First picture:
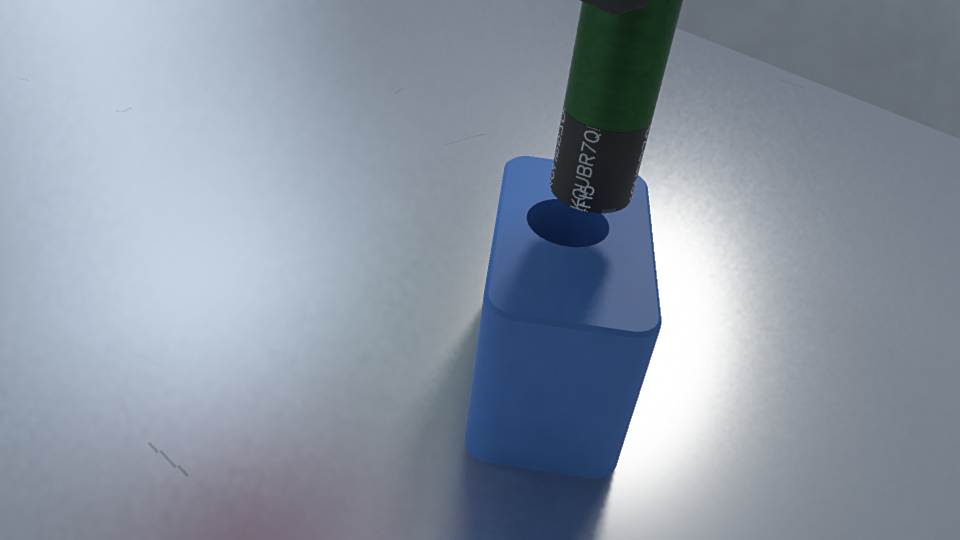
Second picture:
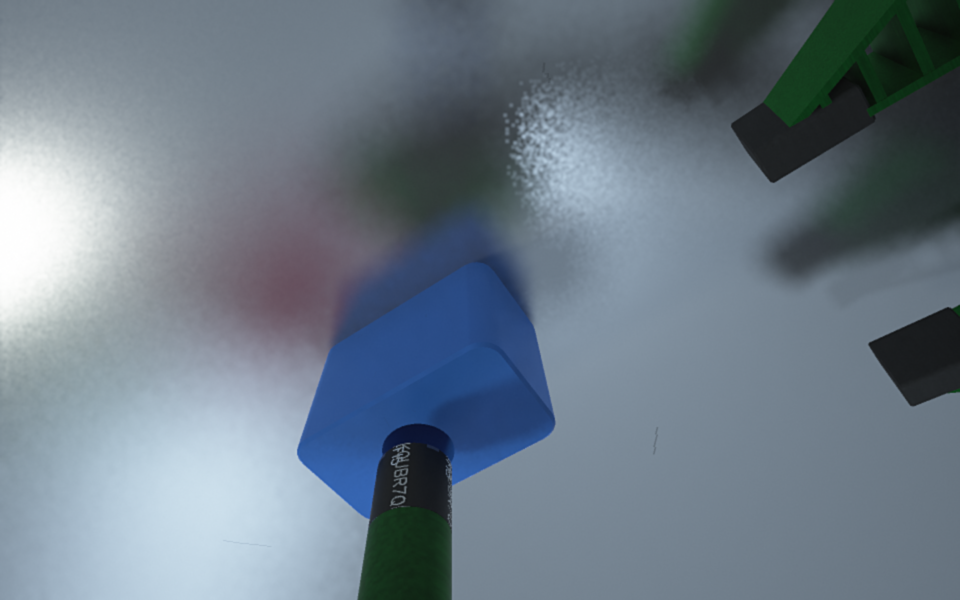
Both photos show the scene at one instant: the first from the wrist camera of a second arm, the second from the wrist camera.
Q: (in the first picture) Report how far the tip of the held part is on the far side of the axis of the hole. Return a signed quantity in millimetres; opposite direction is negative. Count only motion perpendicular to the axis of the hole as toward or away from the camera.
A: -1.7
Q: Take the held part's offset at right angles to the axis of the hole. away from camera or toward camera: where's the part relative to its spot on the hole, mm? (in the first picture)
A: toward camera, 1.7 mm
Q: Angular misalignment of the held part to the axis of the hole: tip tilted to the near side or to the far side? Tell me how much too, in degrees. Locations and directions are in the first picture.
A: 0°
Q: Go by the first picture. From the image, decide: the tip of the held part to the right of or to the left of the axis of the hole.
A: Right
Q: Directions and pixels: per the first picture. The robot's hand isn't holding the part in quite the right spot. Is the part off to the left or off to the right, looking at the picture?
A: It's off to the right.
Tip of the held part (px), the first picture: [590, 190]
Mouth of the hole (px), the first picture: [568, 222]
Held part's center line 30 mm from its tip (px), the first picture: [618, 62]
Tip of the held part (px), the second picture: [415, 469]
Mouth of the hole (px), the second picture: [418, 451]
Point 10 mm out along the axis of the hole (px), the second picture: [416, 479]
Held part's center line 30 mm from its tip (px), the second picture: [406, 578]
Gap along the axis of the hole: 10.3 mm
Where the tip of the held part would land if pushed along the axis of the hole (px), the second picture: [417, 440]
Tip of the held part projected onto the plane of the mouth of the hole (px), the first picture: [582, 229]
